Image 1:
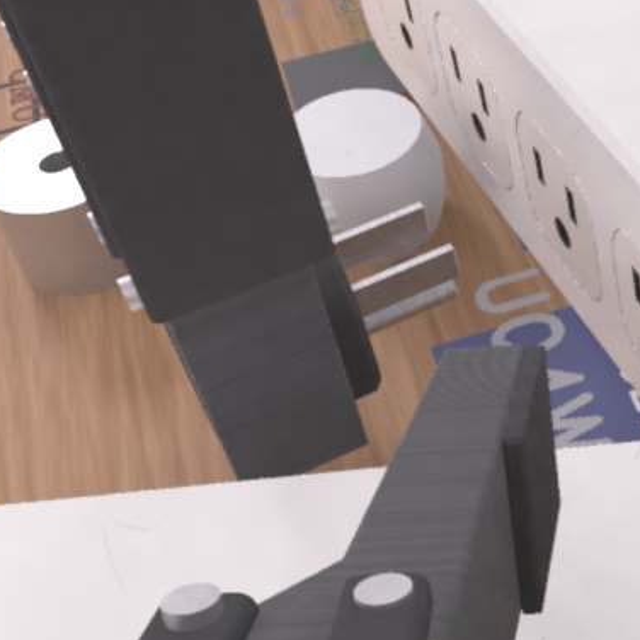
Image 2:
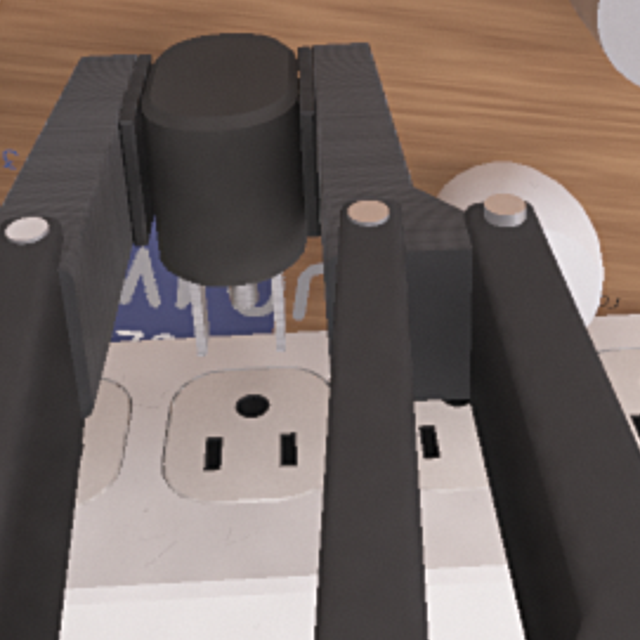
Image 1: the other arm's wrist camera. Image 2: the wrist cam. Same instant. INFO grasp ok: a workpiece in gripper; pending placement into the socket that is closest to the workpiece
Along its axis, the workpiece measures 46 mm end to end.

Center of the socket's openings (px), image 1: (558, 208)
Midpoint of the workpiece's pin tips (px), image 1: (447, 259)
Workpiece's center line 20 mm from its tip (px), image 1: (337, 306)
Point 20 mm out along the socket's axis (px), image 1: (454, 251)
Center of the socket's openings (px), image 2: (251, 429)
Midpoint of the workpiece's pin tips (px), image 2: (243, 323)
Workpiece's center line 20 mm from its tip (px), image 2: (234, 220)
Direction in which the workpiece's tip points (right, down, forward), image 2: [0.05, 0.92, 0.38]
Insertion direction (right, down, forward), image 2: [0.04, 0.92, 0.39]
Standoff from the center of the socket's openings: 21.6 mm
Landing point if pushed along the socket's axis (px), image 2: (252, 424)
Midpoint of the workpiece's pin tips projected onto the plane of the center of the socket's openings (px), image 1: (559, 213)
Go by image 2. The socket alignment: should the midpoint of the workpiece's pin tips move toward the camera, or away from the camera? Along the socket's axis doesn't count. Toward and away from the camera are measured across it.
Toward
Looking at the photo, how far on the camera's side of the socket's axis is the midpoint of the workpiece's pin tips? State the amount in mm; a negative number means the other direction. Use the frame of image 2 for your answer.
-1.3
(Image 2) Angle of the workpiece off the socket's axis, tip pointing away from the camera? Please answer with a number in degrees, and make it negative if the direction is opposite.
-1
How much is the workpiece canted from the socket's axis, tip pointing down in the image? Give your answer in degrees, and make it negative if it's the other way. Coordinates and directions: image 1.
-1
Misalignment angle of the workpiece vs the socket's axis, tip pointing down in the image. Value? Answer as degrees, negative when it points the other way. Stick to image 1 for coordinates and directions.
-1
